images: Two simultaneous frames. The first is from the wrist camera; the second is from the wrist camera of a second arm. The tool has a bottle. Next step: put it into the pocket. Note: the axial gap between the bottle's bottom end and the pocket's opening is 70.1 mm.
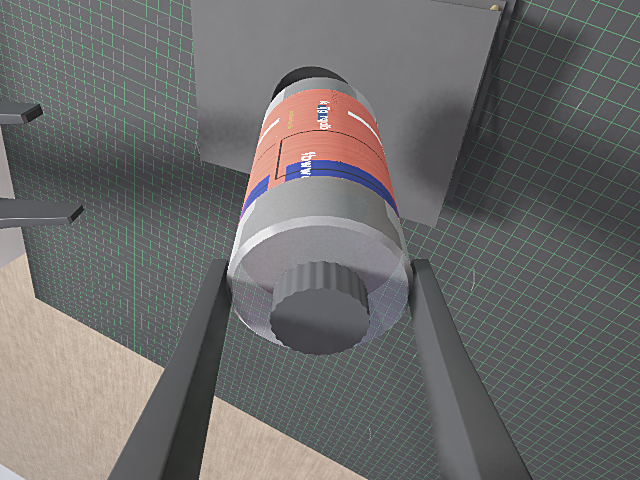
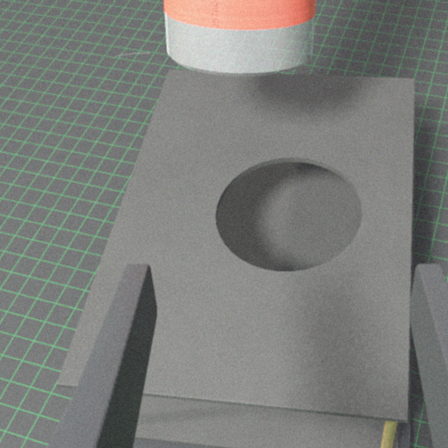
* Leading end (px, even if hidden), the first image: [319, 133]
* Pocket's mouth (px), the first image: [315, 118]
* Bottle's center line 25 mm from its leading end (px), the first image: [319, 154]
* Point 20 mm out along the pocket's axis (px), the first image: [304, 127]
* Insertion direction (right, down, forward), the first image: [0.37, -0.52, 0.77]
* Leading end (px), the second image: [240, 54]
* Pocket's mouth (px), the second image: [288, 210]
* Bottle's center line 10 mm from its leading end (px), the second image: [240, 31]
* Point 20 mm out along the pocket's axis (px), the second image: [286, 183]
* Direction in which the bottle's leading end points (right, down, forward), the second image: [-0.03, 0.85, 0.53]
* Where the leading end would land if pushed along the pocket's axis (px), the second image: [255, 165]
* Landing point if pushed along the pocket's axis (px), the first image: [358, 98]

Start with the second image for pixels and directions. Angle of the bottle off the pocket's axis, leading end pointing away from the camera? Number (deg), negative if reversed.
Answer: -21

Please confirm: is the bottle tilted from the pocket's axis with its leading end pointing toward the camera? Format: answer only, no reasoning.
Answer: Yes

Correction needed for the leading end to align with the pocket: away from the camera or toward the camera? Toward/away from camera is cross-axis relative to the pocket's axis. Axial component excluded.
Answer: Toward

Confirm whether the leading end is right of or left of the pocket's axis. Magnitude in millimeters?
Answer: 14 mm left

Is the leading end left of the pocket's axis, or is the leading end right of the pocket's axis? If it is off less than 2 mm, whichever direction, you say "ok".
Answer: Left

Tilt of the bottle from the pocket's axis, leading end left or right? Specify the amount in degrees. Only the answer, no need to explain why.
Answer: 7° left

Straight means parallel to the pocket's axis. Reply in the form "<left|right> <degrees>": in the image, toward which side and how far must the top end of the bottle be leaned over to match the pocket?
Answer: left 7
